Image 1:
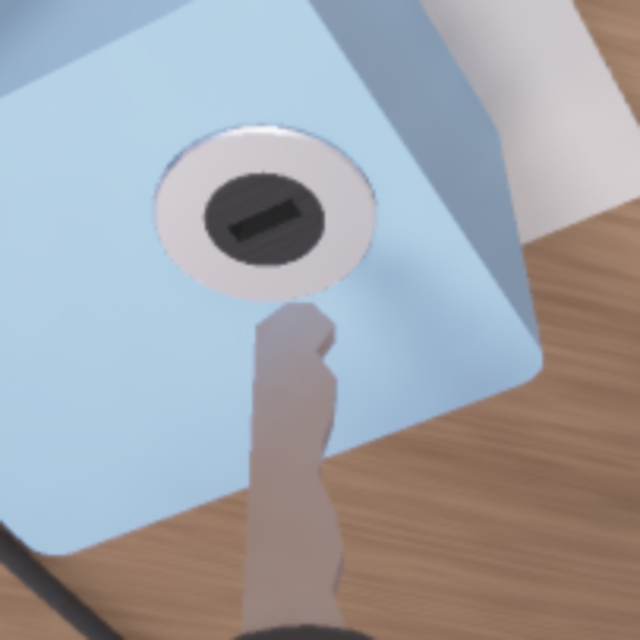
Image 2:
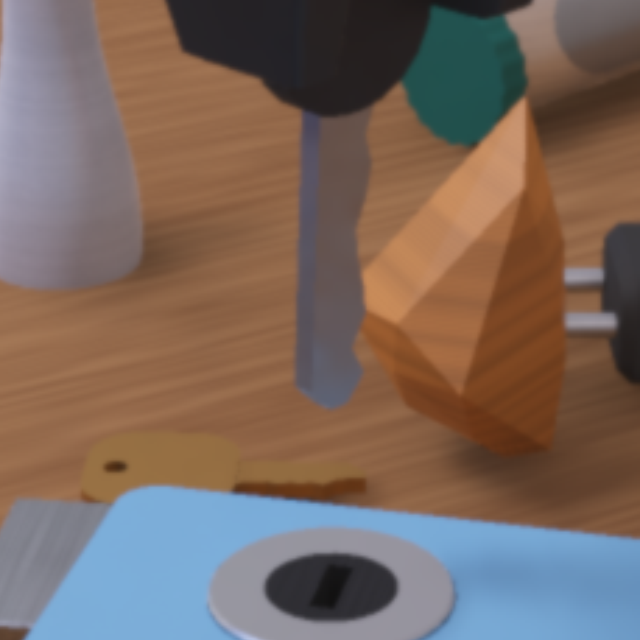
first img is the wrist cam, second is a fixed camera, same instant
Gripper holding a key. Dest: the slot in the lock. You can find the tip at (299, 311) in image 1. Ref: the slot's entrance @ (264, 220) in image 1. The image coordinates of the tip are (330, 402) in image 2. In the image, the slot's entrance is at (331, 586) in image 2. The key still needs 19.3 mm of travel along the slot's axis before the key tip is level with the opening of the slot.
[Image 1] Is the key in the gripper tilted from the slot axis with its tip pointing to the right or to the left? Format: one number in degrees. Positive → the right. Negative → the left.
-2
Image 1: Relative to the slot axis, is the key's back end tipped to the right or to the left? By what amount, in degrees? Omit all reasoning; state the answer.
2° right
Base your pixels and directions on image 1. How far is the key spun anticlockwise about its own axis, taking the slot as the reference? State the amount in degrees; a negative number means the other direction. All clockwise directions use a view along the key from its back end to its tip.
-30
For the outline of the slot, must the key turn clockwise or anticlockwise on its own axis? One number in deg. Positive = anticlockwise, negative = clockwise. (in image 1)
30
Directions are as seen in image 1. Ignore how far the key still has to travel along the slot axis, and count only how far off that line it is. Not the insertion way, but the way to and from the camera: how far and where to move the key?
5.0 mm farther from the camera
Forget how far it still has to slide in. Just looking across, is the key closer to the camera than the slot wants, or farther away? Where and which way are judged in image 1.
closer
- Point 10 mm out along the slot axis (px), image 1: (258, 280)
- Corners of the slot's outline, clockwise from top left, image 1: (226, 226), (290, 198), (303, 214), (239, 242)
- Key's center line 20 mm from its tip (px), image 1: (299, 482)
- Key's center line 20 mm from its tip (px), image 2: (336, 231)
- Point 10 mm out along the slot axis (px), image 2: (330, 507)
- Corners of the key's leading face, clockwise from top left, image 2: (313, 402), (330, 395), (347, 402), (331, 409)
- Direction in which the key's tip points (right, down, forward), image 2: [-0.04, 0.89, 0.45]
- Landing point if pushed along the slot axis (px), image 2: (332, 555)
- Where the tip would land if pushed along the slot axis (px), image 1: (305, 191)
